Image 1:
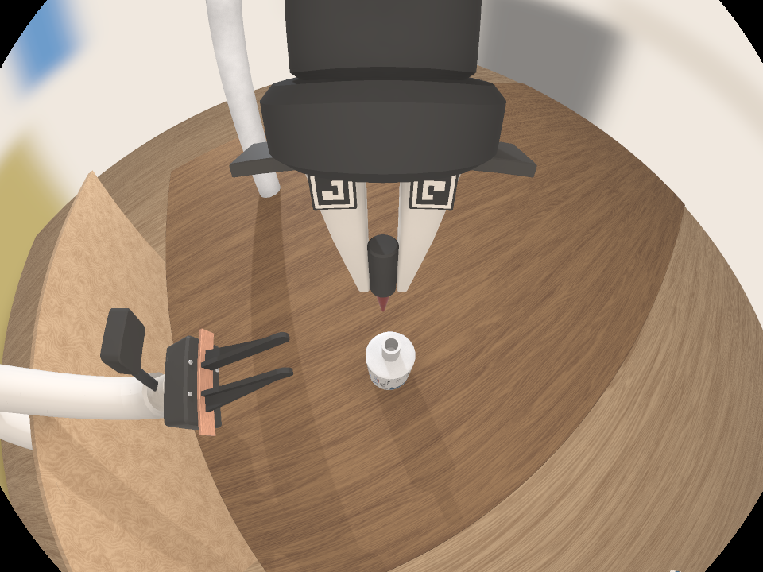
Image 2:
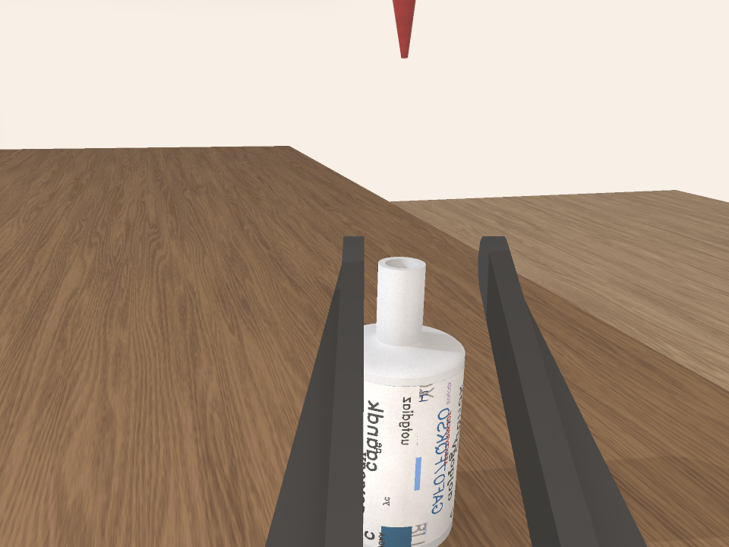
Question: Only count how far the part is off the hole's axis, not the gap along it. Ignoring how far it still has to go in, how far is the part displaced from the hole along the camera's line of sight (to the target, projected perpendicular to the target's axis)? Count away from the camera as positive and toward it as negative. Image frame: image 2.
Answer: -7.1 mm
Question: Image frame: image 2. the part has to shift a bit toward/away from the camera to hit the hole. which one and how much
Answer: away, 7.1 mm
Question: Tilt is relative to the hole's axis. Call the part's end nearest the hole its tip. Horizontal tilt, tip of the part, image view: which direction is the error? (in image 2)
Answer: Right
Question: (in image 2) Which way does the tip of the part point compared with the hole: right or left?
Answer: Right
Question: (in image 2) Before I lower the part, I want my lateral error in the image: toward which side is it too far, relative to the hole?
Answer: The left.
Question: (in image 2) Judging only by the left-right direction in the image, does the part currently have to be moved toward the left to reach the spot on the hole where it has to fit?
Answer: No
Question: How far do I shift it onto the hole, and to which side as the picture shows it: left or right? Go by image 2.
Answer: 1.9 mm to the right
